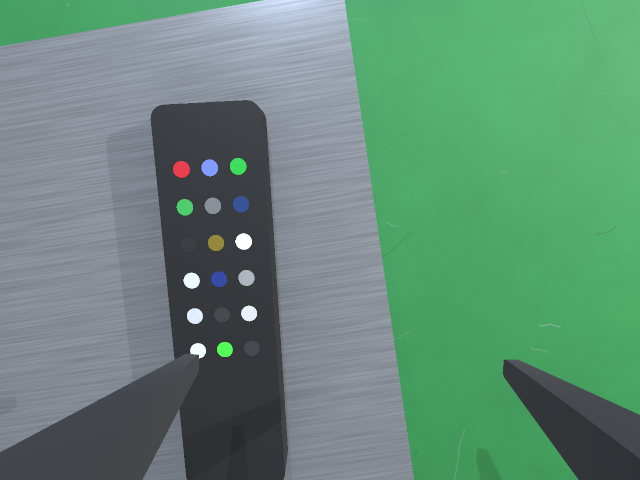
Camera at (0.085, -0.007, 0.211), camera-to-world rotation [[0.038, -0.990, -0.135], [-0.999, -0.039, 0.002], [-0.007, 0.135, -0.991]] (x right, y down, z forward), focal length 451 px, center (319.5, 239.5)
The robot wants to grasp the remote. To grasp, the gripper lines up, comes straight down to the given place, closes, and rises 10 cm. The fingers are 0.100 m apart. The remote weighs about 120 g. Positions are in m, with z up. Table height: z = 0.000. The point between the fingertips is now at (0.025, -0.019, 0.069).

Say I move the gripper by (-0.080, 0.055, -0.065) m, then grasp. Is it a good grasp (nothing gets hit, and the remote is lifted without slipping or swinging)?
Yes.
